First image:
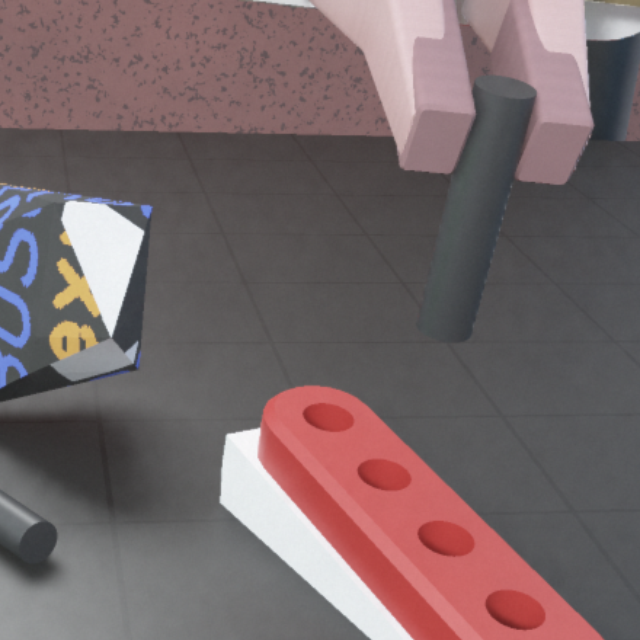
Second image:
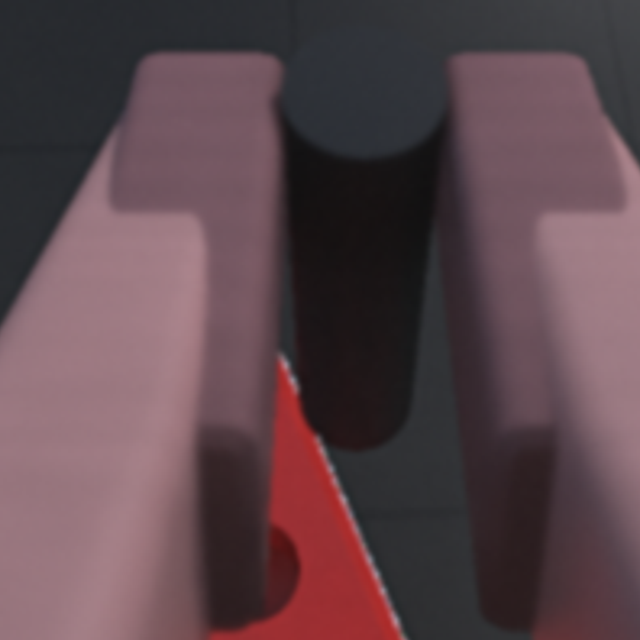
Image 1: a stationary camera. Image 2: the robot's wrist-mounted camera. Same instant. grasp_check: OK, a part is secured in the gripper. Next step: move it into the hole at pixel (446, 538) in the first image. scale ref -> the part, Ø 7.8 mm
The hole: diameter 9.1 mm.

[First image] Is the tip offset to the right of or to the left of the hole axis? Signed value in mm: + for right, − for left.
-8.4
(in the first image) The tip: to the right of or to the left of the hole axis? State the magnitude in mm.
Left, 8.4 mm
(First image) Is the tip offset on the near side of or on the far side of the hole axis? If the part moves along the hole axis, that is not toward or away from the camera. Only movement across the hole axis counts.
Near side
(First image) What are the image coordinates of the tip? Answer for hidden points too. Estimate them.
(443, 328)
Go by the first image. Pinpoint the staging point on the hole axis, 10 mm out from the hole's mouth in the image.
(461, 487)
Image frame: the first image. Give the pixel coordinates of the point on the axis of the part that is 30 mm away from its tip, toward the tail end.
(497, 117)
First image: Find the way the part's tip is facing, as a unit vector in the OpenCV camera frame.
[-0.13, 0.78, 0.61]
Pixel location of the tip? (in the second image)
(355, 394)
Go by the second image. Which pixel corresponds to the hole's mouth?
(250, 570)
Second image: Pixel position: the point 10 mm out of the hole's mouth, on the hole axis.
(244, 533)
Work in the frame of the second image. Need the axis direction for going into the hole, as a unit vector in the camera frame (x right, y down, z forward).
[0.00, 0.67, 0.75]
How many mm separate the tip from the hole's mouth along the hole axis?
37.0 mm
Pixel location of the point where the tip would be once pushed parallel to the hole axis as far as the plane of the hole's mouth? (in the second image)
(350, 564)
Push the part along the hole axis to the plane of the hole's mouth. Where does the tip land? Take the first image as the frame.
(390, 537)
